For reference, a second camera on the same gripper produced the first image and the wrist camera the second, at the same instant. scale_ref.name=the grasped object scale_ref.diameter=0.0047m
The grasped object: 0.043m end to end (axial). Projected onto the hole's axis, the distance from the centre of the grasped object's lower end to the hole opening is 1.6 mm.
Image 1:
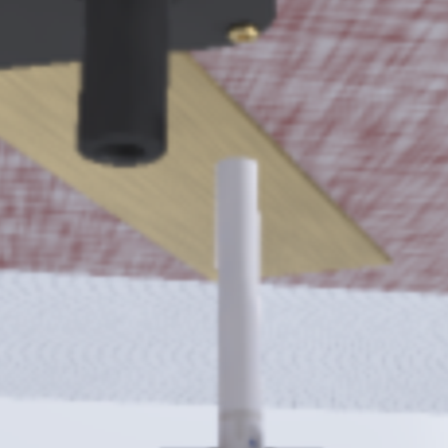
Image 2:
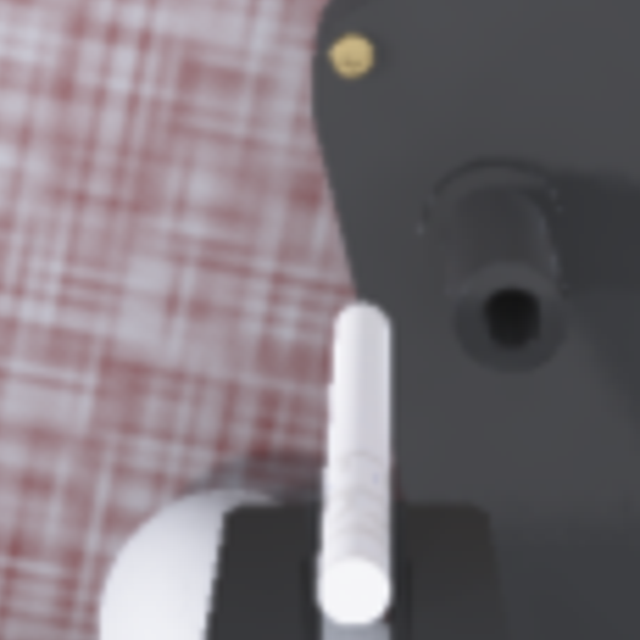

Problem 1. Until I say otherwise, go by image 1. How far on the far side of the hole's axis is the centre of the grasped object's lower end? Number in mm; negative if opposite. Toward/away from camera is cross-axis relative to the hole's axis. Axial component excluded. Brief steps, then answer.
Image 1: leading end at [236, 164], hole at [121, 152]
Image 2: leading end at [362, 329], hole at [511, 318]
Let g be the gap along the axis, d the offset away from image 1's camera, and s the offset to the right in image 1
s ≈ 13.4 mm
In image 1 it looks 1.0 mm out along the axis: 0.94 g + 0.35 d - 0.02 s = 1.0
In image 2 it looks -1.7 mm out along the axis: 0.38 g - 0.9 d - 0.24 s = -1.7
Solving: g = 1.7 mm, d = -1.0 mm
Answer: -1.0
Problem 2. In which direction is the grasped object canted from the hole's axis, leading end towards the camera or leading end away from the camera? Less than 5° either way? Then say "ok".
ok
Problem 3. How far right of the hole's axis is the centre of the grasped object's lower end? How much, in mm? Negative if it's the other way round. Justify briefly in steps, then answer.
Leading end at [236, 164], hole at [121, 152]
Gap along the axis ≈ 1.6 mm
Pushed straight in, it lands at [236, 151]
Its miss has a component of 115.5 px right
Scale that way ≈ 8.64 px/mm
Offset = 115.5 / 8.64 = 13.4 mm
Answer: 13.4
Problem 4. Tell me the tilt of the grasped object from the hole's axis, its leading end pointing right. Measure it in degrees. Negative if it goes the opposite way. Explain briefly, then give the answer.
Leading end at [236, 164]
30 mm back along its center line: [240, 436]
If it were straight, that would be at [236, 437]
The difference has a component of 4.4 px right
At about 9.55 px/mm, that's 4.4 / 9.55 = 0.5 mm
Its back end leans asin(0.5 / 30) = 1° that way, so its leading end points left
Answer: -1
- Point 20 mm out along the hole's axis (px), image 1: [113, 326]
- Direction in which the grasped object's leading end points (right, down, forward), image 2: [0.02, -0.14, 0.99]
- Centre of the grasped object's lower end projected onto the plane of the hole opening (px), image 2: [362, 322]
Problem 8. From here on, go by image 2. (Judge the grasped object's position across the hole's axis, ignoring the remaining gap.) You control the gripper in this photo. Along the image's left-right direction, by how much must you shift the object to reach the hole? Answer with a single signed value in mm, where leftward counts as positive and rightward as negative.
-13.4 mm
